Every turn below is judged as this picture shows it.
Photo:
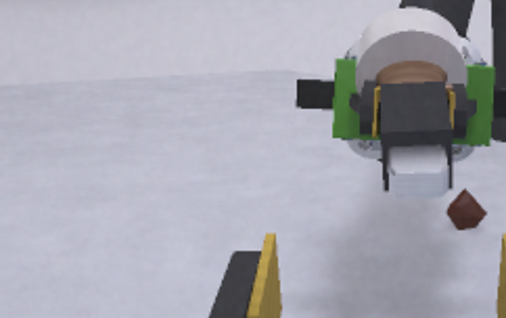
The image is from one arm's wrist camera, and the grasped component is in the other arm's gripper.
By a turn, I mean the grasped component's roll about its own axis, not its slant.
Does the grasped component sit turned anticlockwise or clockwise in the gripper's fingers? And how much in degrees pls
4° anticlockwise
